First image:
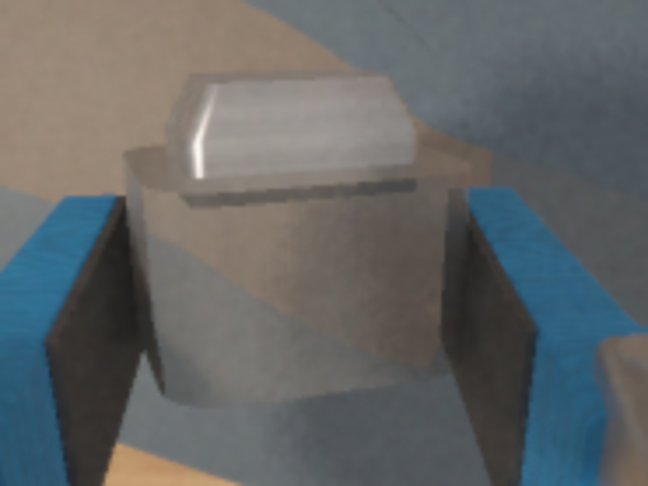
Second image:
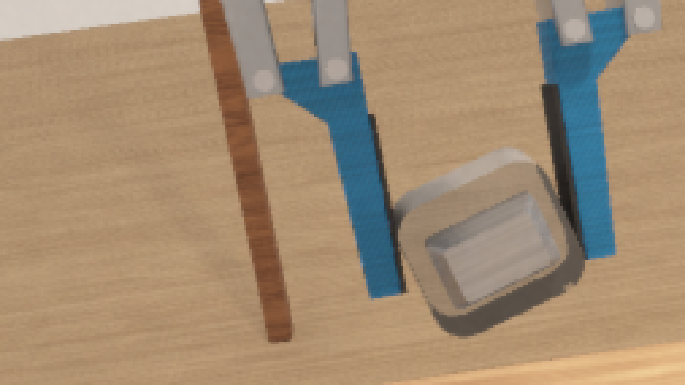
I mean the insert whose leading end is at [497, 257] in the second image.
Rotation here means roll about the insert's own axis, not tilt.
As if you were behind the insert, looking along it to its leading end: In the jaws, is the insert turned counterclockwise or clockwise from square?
Clockwise
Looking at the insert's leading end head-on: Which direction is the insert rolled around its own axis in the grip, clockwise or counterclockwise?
Counterclockwise
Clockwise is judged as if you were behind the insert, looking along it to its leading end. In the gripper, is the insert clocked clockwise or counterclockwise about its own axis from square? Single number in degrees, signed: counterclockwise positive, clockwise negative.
-16
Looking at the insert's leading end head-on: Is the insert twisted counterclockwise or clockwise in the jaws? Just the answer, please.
Counterclockwise
